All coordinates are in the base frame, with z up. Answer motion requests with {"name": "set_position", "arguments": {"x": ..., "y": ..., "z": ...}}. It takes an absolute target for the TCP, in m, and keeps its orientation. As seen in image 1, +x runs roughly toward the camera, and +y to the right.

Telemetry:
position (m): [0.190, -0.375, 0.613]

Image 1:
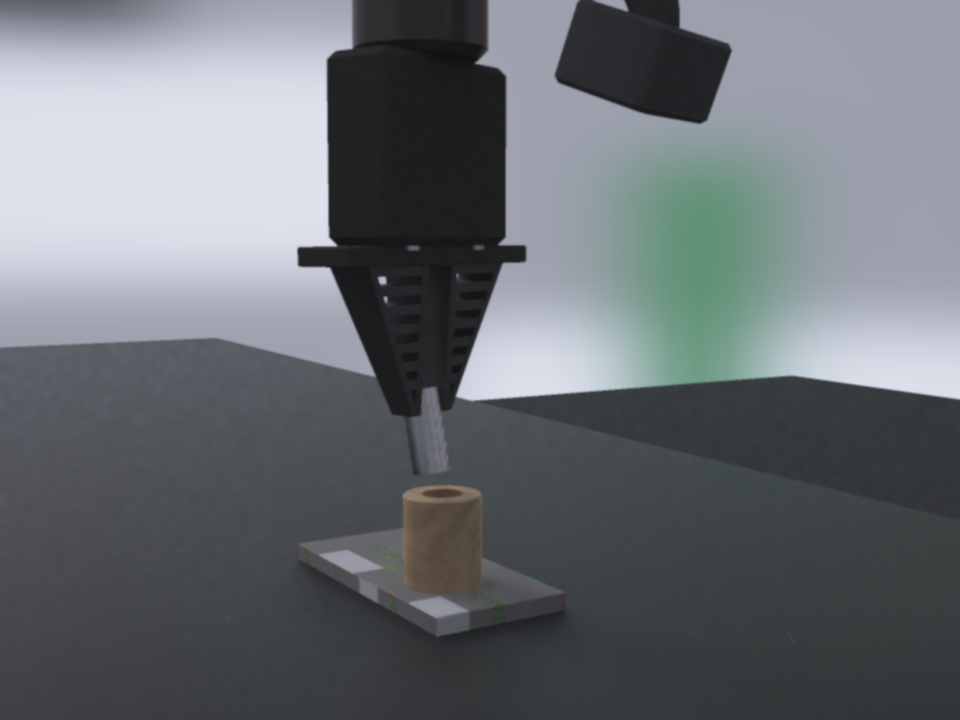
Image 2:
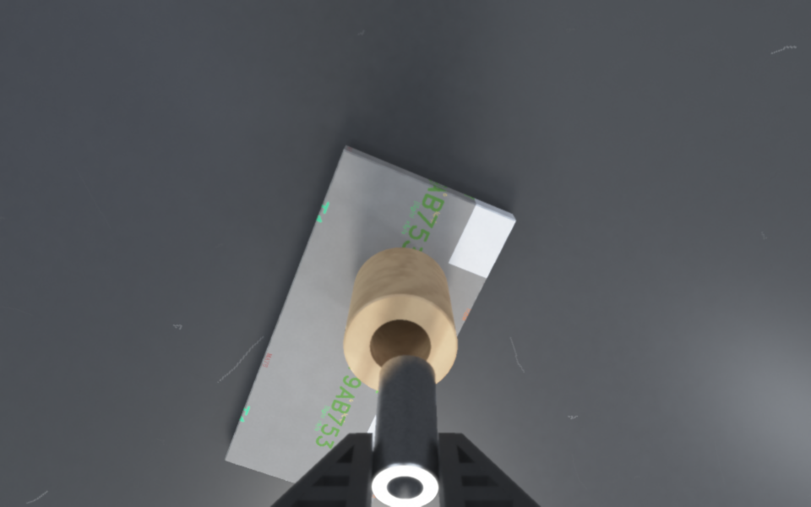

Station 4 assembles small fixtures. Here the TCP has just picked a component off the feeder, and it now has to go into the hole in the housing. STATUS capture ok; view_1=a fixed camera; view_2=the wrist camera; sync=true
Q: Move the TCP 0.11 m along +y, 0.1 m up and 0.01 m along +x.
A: {"name": "set_position", "arguments": {"x": 0.200, "y": -0.265, "z": 0.713}}
